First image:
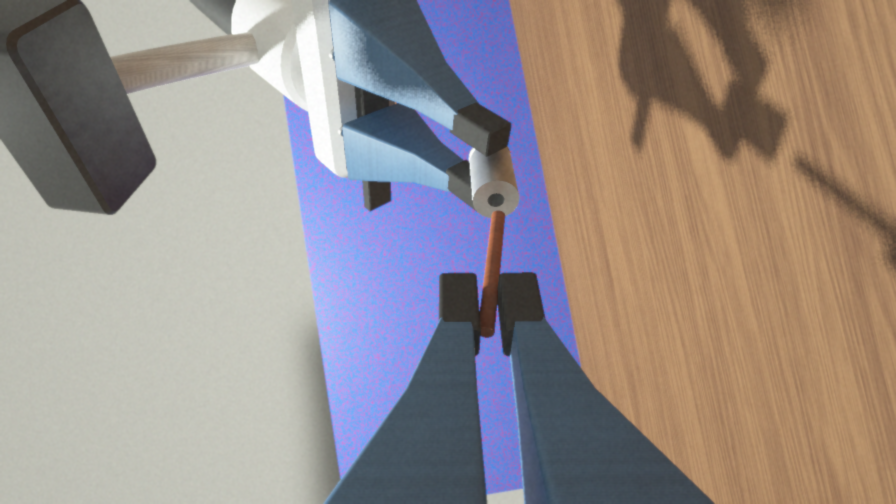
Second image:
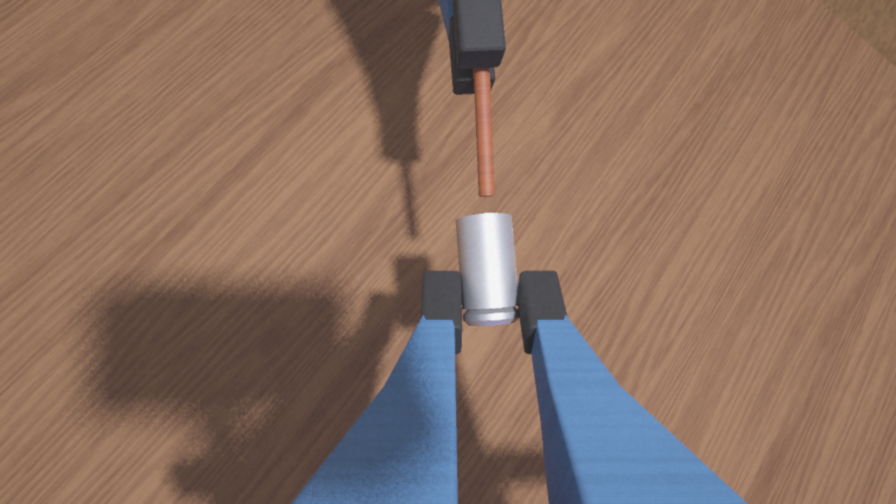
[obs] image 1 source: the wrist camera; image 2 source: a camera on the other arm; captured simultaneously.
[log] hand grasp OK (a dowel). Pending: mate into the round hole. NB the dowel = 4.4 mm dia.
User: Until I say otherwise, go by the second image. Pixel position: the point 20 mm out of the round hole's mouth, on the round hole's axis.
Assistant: [477, 146]

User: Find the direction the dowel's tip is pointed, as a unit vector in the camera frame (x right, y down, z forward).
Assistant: [0.05, 1.00, 0.05]

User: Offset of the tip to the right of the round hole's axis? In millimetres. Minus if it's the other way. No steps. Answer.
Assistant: 1

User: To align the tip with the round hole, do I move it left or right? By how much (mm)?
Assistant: 1 mm left

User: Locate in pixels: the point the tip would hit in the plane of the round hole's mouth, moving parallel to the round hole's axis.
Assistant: [488, 218]

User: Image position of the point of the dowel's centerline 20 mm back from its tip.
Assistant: [483, 121]

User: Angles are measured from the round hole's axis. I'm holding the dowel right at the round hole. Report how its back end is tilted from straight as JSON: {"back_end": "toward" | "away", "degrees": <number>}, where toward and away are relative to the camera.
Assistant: {"back_end": "toward", "degrees": 8}

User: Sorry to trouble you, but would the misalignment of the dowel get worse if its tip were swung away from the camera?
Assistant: Yes

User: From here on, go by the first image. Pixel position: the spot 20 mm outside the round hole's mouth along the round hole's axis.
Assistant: [501, 240]

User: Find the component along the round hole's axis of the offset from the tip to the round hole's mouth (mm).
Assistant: 6

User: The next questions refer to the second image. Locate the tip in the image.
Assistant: [486, 196]

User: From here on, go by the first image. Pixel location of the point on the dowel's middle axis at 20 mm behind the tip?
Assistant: [493, 258]

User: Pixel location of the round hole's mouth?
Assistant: [496, 200]

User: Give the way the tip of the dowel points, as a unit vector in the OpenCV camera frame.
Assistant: [0.14, -0.68, 0.72]

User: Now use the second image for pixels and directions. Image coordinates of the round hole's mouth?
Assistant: [483, 218]

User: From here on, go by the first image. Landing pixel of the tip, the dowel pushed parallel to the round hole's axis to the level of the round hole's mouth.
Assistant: [496, 203]

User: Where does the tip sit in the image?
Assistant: [498, 215]

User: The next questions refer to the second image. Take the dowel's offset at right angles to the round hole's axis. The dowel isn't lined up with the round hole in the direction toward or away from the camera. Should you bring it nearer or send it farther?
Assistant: Nearer

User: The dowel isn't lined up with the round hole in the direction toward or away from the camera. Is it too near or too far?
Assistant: Too far

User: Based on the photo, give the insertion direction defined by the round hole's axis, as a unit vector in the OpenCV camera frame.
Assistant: [0.07, 0.99, -0.10]
